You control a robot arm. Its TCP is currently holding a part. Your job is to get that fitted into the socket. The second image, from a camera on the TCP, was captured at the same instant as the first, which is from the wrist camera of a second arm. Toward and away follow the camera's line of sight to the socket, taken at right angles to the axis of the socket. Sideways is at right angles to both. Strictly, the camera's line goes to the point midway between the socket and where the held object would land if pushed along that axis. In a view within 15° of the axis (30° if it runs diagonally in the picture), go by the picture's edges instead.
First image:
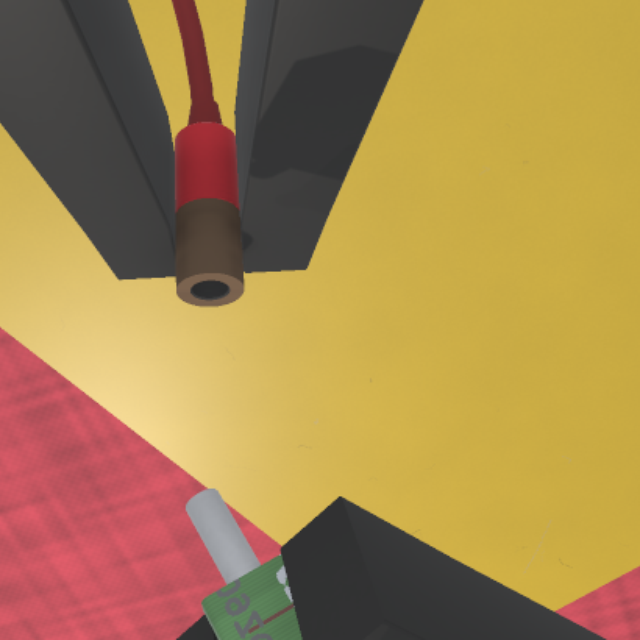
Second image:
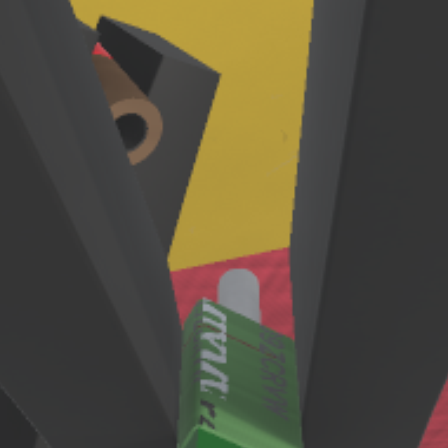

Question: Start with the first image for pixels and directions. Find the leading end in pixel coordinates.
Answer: (201, 499)
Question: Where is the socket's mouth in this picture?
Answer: (210, 290)
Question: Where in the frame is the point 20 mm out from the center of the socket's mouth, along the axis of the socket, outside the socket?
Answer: (214, 441)
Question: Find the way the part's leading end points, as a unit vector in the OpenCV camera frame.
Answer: [-0.48, -0.66, 0.58]
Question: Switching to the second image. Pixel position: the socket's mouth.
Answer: (127, 133)
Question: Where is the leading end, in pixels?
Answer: (238, 285)
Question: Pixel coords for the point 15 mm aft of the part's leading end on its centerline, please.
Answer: (239, 362)
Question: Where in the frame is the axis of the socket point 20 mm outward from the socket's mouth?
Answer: (204, 225)
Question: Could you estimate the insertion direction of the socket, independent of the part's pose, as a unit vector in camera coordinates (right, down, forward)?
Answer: [-0.43, -0.58, 0.69]
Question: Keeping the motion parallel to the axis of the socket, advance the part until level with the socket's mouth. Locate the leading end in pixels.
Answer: (130, 153)
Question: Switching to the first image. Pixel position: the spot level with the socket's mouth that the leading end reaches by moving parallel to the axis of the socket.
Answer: (196, 282)
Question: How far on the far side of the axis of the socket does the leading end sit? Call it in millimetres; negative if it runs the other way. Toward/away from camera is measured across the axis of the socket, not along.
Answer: -2.2
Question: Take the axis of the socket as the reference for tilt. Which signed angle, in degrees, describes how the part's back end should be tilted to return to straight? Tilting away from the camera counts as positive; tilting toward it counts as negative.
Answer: +7°
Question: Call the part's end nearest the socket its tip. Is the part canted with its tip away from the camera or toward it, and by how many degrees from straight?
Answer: Tip away from the camera, 7°
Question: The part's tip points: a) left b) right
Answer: a
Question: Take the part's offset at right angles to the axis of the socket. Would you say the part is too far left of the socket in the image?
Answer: Yes
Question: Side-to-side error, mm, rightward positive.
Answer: -1.7 mm
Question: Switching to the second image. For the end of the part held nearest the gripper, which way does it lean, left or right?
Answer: left
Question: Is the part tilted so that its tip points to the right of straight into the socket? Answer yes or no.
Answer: yes
